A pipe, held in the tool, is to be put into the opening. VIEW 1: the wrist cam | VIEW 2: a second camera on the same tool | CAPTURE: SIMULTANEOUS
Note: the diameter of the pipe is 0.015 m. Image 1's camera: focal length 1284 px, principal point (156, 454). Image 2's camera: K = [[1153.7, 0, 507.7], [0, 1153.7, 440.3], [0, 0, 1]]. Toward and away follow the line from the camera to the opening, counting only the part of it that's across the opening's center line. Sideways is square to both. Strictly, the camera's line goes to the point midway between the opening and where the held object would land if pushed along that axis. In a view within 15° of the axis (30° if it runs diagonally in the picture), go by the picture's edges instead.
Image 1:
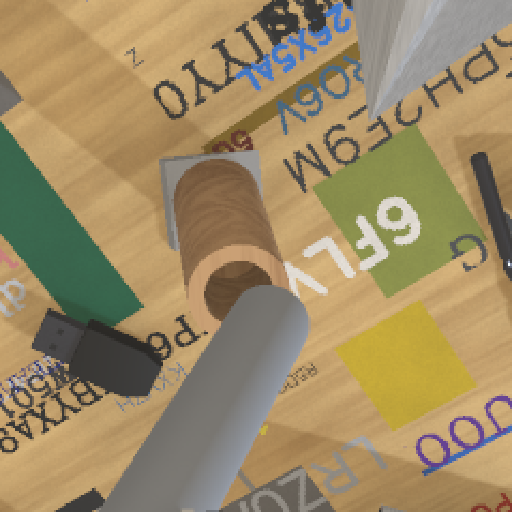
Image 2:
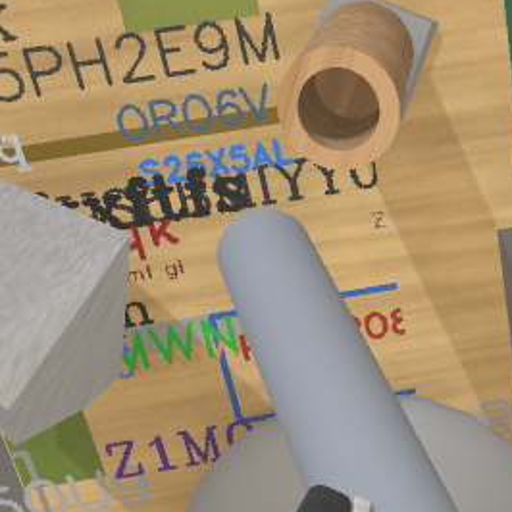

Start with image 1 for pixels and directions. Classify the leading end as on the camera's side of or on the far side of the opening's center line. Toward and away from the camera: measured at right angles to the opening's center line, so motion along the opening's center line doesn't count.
Camera's side
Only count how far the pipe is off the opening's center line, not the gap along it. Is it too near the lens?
Yes
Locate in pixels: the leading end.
(270, 321)
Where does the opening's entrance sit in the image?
(238, 293)
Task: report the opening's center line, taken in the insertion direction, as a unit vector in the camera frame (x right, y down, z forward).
[-0.04, -0.50, 0.86]
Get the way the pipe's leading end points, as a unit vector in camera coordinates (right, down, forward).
[0.32, -0.51, 0.80]
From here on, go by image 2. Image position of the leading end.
(264, 252)
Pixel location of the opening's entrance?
(338, 109)
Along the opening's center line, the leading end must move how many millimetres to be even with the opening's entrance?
47.3 mm
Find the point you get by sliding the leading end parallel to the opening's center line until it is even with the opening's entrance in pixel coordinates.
(302, 173)
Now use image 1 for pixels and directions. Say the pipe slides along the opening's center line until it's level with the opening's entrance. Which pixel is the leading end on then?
(245, 232)
